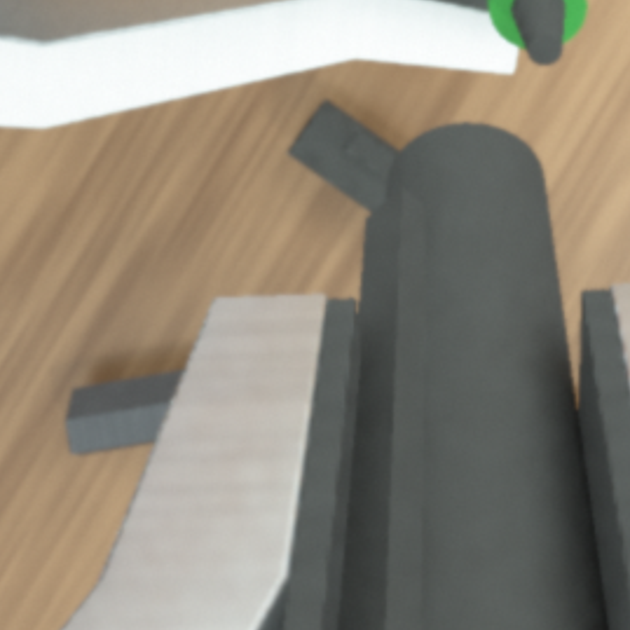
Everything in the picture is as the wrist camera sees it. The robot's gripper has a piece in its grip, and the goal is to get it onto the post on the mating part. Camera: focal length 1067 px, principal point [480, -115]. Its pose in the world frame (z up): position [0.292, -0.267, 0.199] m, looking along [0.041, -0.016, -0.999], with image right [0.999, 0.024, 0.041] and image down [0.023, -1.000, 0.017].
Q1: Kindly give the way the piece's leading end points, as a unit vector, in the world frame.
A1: [-0.01, 0.41, -0.91]
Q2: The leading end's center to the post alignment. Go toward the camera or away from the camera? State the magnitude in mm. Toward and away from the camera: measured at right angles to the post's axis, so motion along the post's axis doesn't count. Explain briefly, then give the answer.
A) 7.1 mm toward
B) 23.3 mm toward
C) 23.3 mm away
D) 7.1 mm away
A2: Leading end at [465, 184], post at [545, 50]
Gap along the axis ≈ 9.5 mm
Pushed straight on, it lands at [464, 120]
Its miss has a component of 62.8 px away from the camera
Scale that way ≈ 8.89 px/mm
Offset = 62.8 / 8.89 = 7.1 mm
So: A
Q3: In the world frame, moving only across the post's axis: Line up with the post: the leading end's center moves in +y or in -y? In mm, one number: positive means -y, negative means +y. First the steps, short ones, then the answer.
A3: Move right ≈ 8.3 mm, along [0.99, 0.11, 0.04]
Move away from the camera ≈ -7.1 mm, along [0.12, -0.92, -0.37]
y: 8.3 × 0.11 + -7.1 × -0.92 = 7.4 mm
So: -7.4
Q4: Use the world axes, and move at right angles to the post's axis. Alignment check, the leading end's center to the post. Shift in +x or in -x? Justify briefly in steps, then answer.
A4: Move right ≈ 8.3 mm, along [0.99, 0.11, 0.04]
Move away from the camera ≈ -7.1 mm, along [0.12, -0.92, -0.37]
x: 8.3 × 0.99 + -7.1 × 0.12 = 7.4 mm
So: +x
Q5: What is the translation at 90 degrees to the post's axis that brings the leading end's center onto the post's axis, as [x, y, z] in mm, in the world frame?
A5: [7.4, 7.4, 3.0]
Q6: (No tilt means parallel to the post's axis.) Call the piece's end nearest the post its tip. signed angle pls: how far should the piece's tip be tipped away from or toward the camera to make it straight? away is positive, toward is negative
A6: +2°
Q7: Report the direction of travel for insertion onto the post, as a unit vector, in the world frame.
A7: [0.00, 0.37, -0.93]
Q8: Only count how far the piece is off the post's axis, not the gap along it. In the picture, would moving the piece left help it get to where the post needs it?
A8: No
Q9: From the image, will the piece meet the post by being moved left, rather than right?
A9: No
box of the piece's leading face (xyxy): [386, 120, 544, 244]
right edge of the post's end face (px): [562, 49]
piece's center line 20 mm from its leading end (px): [473, 374]
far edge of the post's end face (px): [546, 65]
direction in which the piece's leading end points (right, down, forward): [-0.04, -0.42, 0.90]
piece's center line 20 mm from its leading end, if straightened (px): [470, 366]
